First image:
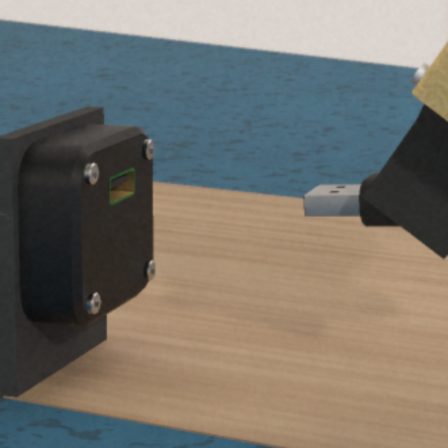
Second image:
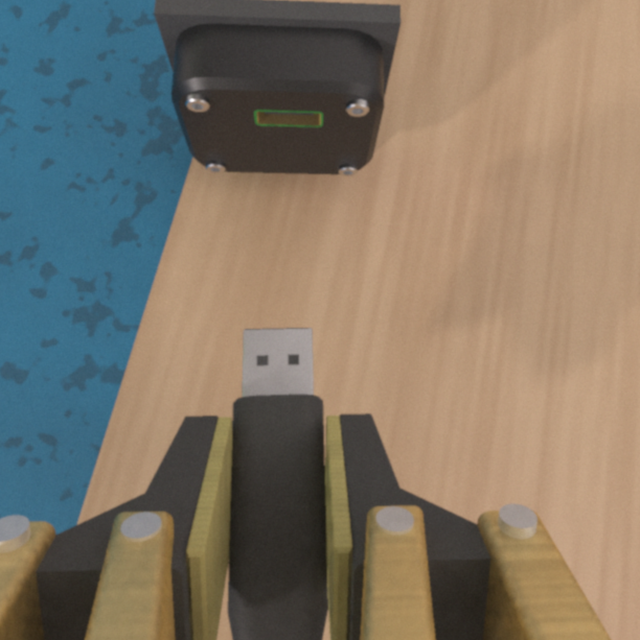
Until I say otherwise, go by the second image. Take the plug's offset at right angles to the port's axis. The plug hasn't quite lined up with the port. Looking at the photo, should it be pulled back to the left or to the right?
It should be pulled back to the right.

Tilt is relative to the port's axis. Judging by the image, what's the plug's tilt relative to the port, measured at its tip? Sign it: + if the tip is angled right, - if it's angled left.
-1.6°

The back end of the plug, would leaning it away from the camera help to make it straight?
Yes
